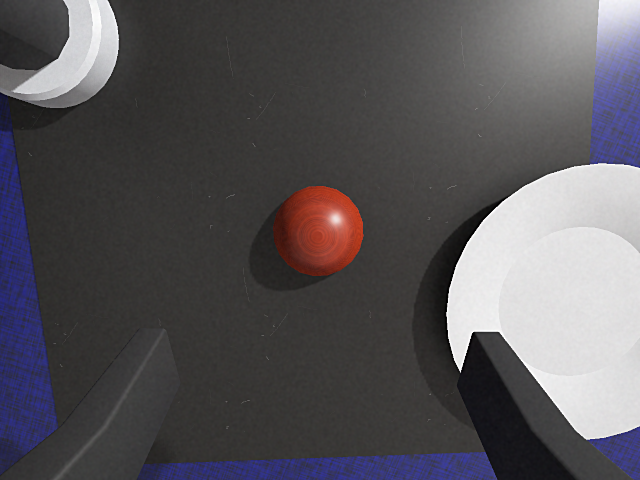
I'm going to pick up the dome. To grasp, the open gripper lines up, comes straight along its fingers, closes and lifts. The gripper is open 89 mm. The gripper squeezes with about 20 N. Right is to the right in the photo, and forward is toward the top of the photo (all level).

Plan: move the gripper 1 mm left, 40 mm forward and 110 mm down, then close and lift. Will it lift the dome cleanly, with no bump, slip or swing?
No
